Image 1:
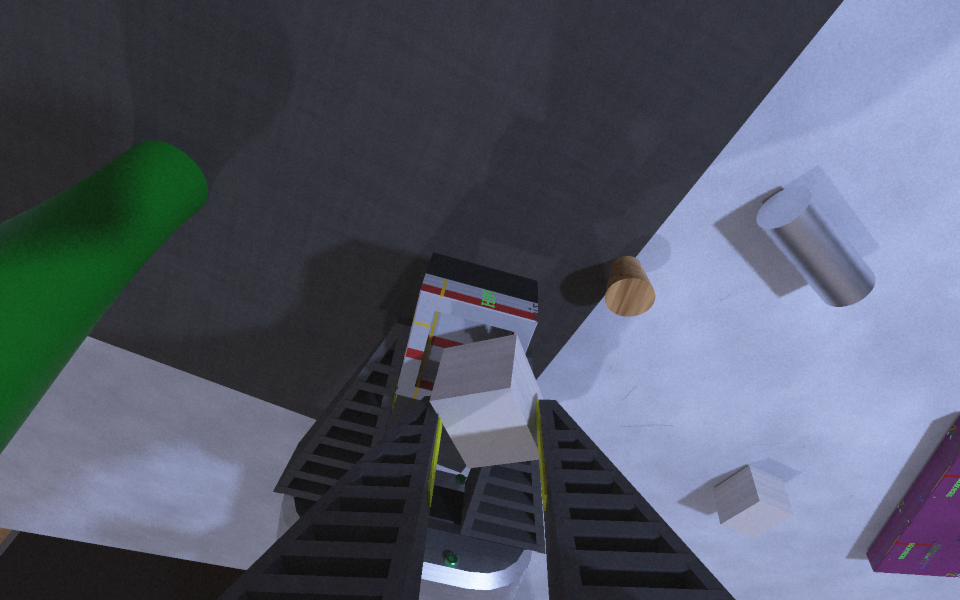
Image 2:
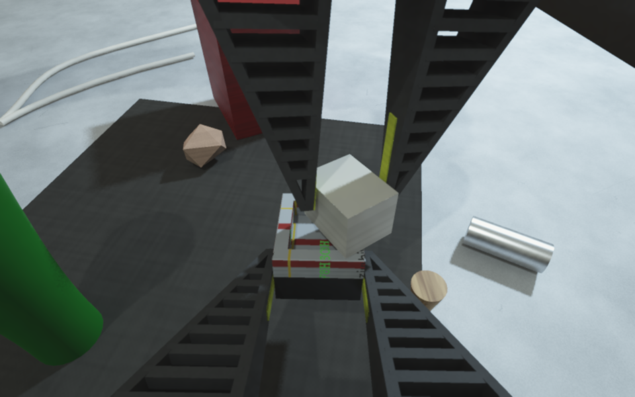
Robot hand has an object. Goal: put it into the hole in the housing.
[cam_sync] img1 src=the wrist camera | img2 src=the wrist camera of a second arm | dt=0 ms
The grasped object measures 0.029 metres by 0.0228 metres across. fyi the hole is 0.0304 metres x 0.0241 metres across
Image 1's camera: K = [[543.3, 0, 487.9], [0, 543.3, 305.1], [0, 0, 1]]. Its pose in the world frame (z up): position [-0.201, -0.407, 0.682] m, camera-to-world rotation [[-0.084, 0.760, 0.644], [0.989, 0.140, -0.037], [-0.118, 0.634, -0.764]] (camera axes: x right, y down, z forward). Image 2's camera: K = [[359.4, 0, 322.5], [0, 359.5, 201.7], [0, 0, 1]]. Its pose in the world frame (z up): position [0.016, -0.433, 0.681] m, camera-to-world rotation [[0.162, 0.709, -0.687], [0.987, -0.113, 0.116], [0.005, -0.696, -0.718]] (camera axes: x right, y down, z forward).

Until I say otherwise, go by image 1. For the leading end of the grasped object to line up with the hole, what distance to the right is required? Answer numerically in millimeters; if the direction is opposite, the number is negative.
-11
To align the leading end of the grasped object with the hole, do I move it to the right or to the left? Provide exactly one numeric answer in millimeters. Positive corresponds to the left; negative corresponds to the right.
11
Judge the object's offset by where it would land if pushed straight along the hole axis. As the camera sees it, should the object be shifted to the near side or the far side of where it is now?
the near side
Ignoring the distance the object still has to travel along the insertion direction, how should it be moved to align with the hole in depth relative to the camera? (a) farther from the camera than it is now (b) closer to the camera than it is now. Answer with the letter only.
b
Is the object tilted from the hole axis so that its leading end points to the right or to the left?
Right
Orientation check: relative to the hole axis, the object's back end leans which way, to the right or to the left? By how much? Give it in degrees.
Left, 2°
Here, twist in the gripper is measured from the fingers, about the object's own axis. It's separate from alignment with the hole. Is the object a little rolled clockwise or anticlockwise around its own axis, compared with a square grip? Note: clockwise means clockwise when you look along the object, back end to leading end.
Anticlockwise
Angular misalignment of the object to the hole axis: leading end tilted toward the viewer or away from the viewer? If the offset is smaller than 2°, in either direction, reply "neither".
Toward
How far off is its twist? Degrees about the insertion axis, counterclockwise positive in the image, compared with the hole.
+35
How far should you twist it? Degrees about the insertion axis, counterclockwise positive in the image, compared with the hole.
-35
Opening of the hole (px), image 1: (462, 360)
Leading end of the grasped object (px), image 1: (496, 376)
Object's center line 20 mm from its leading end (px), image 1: (488, 427)
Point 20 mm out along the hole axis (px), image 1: (454, 406)
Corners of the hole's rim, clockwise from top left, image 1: (434, 310), (514, 332), (487, 405), (414, 386)
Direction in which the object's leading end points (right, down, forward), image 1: [0.12, -0.60, 0.79]
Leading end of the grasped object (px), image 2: (346, 223)
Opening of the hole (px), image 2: (319, 223)
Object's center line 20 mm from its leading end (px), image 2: (348, 186)
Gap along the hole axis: 2 mm
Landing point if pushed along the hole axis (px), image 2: (346, 226)
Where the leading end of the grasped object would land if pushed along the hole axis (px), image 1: (496, 372)
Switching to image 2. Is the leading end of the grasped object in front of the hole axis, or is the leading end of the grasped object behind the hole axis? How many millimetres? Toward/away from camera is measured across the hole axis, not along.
In front, 1 mm
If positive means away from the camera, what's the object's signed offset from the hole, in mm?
-1 mm
